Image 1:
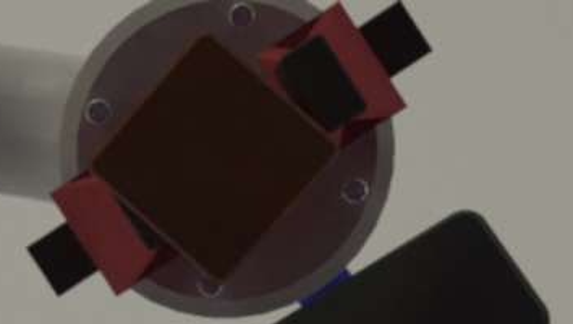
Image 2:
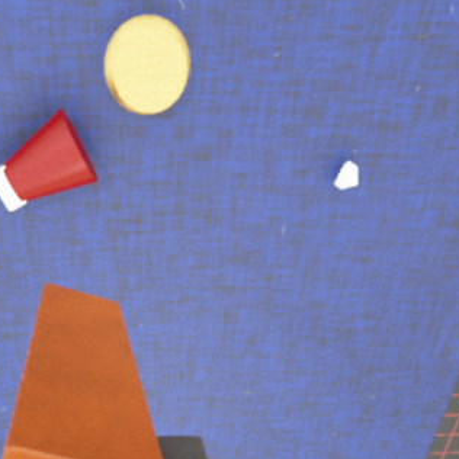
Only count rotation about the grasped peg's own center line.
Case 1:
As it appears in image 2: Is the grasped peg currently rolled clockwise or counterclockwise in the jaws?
Clockwise
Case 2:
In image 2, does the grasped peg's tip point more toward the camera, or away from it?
Away
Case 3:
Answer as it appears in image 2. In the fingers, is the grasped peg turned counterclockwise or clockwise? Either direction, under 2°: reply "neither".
Clockwise
